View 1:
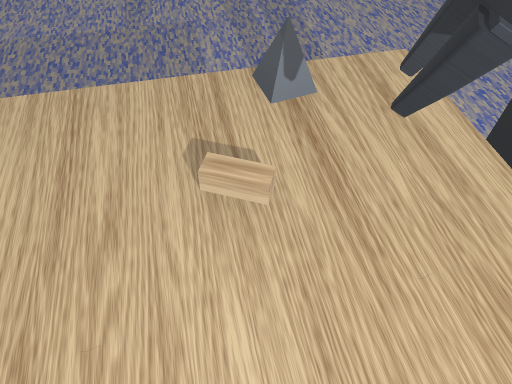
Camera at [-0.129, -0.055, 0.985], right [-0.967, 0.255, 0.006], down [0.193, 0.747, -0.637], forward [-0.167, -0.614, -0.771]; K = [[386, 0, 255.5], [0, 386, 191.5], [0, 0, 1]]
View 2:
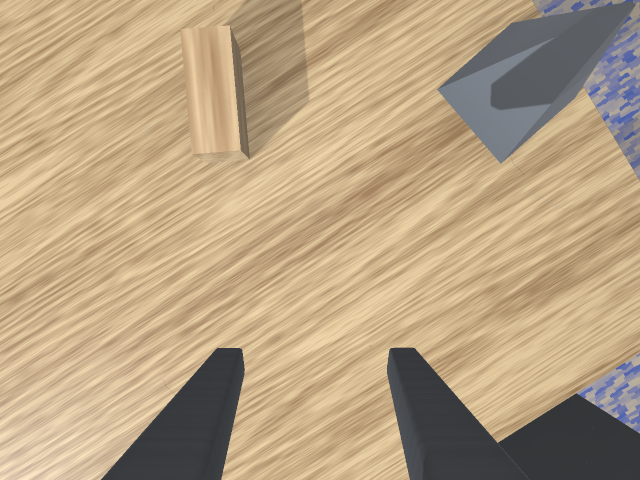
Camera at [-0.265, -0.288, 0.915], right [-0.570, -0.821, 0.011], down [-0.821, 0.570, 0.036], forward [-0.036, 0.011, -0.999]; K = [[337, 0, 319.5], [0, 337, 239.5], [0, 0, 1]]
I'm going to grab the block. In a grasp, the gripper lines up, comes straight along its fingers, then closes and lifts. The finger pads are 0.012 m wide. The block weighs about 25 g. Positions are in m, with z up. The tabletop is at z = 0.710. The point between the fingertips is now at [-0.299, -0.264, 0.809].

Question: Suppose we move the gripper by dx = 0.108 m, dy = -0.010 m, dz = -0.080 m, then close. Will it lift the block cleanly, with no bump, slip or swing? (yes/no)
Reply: yes
